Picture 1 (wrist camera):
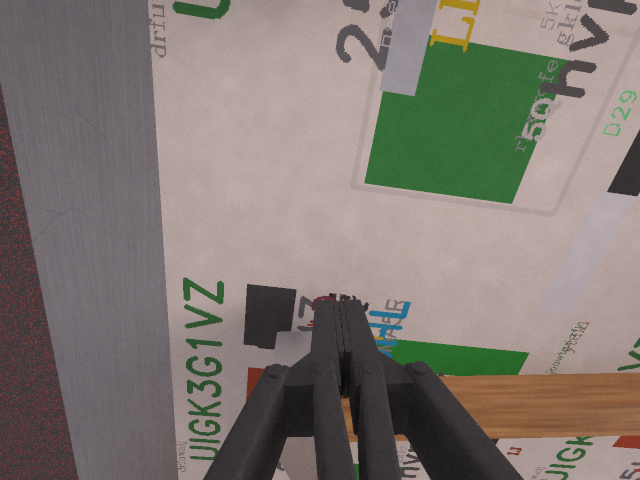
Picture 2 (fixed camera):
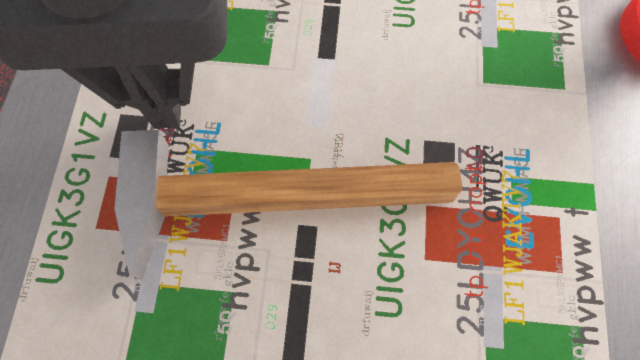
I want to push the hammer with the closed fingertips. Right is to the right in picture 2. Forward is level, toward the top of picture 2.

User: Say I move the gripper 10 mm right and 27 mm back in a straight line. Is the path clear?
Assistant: No.
